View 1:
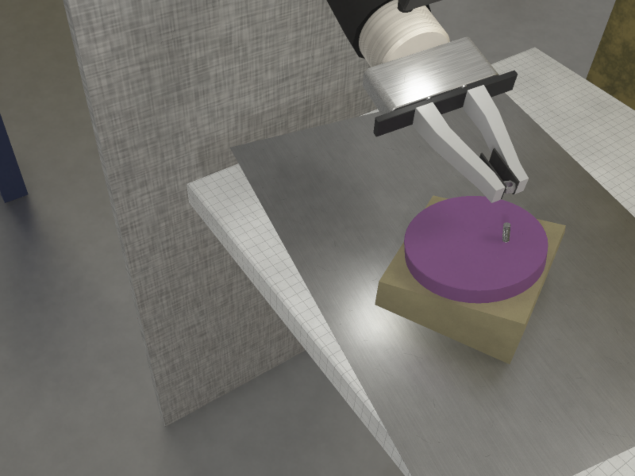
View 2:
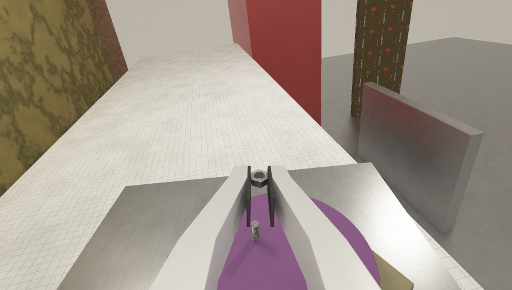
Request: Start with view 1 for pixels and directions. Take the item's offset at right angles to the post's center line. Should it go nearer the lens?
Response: No

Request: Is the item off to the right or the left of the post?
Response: It's off to the left.

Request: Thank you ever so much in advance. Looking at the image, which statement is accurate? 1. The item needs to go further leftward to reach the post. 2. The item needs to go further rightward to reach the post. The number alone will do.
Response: 2
